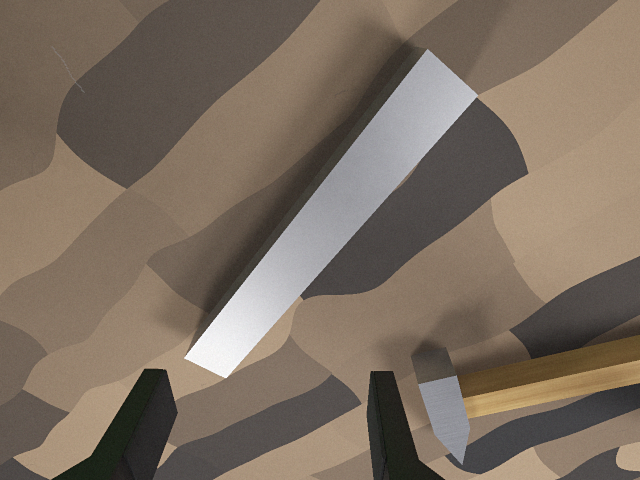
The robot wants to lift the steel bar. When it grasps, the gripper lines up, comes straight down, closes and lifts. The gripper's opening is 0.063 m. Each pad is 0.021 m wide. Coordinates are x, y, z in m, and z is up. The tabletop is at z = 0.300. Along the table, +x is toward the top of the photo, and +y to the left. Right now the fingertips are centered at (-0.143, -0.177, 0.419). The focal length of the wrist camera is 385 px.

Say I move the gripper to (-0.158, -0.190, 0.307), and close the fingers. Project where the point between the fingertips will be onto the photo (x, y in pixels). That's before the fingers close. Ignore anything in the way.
(316, 253)

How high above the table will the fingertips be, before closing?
0.007 m

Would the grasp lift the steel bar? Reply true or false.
false

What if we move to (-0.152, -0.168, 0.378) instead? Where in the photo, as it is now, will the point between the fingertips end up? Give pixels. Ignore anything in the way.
(261, 326)

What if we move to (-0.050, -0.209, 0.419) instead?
(398, 79)

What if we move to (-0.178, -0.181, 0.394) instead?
(291, 402)

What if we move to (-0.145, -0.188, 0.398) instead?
(306, 348)

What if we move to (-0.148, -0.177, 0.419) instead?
(271, 403)

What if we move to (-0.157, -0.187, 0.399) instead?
(303, 375)

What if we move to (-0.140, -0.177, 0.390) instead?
(278, 325)

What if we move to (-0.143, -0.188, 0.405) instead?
(304, 360)
